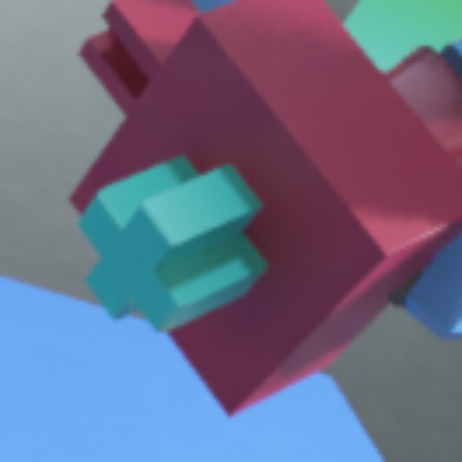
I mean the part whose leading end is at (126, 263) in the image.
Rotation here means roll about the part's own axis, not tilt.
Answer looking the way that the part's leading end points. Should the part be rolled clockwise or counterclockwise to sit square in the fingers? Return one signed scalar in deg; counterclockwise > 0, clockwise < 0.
-16
